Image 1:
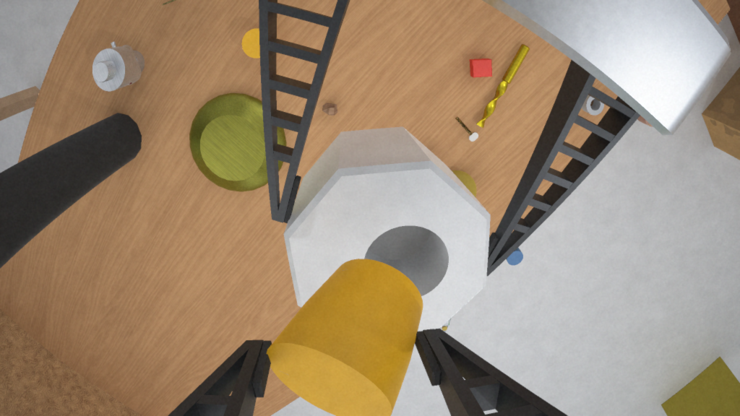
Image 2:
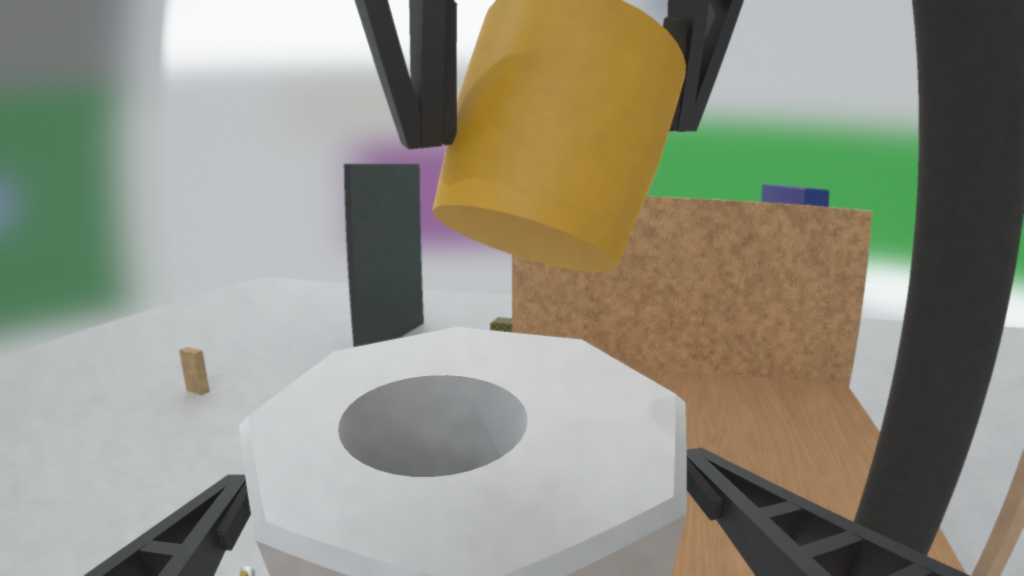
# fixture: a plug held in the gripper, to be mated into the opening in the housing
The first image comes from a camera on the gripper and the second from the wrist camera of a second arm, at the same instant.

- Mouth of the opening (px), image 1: (406,264)
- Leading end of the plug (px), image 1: (377,295)
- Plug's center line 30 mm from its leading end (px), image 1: (329,382)
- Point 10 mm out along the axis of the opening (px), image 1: (410,279)
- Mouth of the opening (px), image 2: (432,418)
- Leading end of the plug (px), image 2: (524,241)
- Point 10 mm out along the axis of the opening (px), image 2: (427,363)
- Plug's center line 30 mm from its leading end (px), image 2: (580,61)
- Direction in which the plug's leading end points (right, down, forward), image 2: [-0.29, 0.95, -0.12]
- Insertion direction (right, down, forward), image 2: [0.00, 0.95, 0.31]
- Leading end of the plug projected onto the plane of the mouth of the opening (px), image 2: (523,424)
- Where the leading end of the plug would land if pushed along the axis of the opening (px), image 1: (371,246)
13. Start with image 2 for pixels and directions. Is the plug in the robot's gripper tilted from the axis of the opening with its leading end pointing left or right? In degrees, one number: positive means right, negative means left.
-19
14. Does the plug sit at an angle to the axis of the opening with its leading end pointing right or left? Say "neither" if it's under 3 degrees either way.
Left
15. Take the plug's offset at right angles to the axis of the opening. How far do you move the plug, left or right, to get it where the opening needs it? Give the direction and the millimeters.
14.6 mm left
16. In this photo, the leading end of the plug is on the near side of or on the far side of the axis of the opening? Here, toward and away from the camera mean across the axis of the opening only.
Near side
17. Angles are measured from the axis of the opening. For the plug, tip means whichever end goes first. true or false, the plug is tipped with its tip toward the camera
true
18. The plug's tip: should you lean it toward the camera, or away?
away
